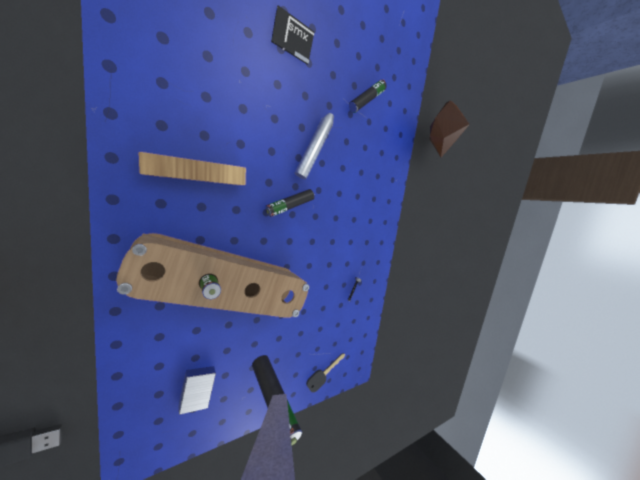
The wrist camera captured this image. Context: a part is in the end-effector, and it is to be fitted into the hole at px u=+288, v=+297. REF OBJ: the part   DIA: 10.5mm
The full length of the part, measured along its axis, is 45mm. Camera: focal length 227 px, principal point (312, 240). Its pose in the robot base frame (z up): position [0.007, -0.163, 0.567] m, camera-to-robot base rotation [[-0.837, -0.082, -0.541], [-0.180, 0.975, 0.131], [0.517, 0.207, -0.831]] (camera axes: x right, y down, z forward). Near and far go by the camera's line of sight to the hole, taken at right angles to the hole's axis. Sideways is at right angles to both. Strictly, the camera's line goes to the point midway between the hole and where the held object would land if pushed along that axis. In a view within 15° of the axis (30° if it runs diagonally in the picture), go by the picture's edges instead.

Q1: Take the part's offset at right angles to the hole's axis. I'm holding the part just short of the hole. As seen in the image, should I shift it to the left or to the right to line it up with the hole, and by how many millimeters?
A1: To the right, 40 mm
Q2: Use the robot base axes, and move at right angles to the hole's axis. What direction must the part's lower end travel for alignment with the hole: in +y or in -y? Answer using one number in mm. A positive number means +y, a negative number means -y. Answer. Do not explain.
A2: -22
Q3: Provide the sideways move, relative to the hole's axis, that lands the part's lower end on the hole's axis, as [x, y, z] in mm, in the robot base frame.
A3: [-33.5, -22.2, 0.0]
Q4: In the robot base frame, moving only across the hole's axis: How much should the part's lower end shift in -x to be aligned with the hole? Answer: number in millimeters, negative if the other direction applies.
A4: 34
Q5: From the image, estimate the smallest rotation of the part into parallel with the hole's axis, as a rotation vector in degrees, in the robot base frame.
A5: [13, 4, 0]
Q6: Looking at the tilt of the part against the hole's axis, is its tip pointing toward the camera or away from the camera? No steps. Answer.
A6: toward
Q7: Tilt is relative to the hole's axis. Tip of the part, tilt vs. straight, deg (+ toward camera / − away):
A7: 12.5°
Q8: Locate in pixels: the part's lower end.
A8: (260, 361)
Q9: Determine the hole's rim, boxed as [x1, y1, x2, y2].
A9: [281, 290, 294, 304]
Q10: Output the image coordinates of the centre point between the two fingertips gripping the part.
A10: (282, 417)
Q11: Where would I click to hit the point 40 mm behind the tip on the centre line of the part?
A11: (288, 430)
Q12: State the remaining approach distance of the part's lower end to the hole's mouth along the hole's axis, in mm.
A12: 39 mm
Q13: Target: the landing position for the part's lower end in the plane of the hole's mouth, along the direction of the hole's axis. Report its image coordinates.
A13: (243, 327)
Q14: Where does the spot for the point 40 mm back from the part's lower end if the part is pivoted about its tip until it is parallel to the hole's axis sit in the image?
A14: (288, 417)
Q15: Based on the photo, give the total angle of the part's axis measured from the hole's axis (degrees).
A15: 13.8°
